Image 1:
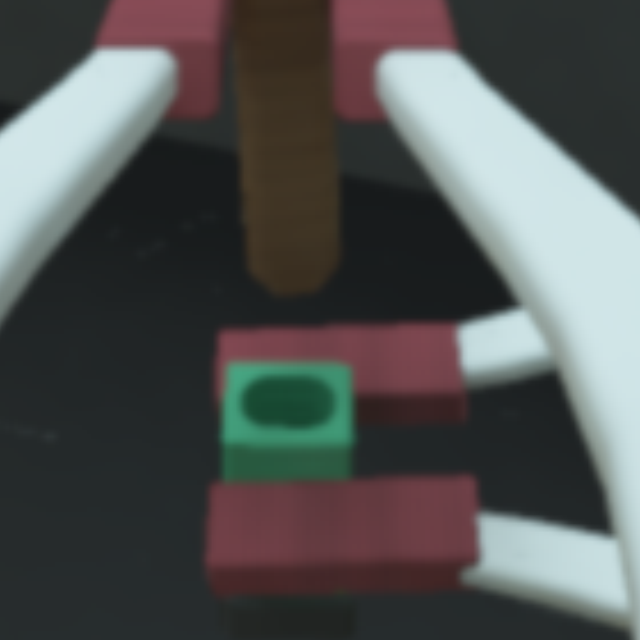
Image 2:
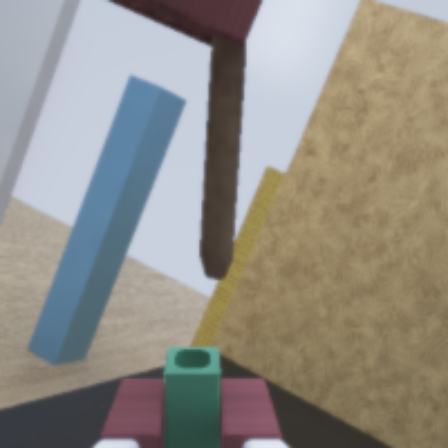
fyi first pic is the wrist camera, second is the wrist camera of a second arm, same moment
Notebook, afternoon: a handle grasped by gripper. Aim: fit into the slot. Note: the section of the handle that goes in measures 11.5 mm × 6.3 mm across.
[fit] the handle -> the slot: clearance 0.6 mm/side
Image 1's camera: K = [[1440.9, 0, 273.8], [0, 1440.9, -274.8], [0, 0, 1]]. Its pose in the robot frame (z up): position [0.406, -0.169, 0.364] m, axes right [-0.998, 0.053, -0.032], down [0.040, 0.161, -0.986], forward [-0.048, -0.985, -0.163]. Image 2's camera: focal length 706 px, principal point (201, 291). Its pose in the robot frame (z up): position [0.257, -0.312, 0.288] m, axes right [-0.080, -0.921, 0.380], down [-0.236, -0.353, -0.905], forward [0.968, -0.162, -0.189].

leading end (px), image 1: (295, 281)
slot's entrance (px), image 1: (288, 401)
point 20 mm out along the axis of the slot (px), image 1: (288, 303)
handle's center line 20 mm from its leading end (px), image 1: (289, 165)
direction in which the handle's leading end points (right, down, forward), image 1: [0.04, 0.88, 0.48]
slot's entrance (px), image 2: (192, 358)
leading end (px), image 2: (214, 276)
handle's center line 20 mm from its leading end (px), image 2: (220, 178)
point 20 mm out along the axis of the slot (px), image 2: (192, 266)
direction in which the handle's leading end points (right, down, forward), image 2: [-0.06, 0.98, 0.20]
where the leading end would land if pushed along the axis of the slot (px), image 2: (214, 359)
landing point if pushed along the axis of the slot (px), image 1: (294, 369)

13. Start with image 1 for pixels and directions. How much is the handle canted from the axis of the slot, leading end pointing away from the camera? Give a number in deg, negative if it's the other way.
-3

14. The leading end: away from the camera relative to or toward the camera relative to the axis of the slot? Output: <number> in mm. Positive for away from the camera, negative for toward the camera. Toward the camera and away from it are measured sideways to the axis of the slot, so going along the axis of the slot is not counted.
4.6

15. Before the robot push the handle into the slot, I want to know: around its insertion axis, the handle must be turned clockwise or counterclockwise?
Clockwise

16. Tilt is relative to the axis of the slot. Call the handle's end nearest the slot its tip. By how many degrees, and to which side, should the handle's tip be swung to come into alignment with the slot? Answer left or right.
2 degrees, left

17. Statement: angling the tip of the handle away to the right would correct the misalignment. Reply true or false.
false

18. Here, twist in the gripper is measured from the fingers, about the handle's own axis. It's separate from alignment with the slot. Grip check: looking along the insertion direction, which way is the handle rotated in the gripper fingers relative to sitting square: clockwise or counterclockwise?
Counterclockwise

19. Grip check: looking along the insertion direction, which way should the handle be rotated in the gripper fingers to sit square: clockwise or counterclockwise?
Clockwise

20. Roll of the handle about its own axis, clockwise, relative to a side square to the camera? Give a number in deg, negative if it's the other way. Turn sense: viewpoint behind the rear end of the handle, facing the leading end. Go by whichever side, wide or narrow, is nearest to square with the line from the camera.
-4

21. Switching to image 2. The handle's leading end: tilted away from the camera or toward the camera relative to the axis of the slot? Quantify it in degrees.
2° toward
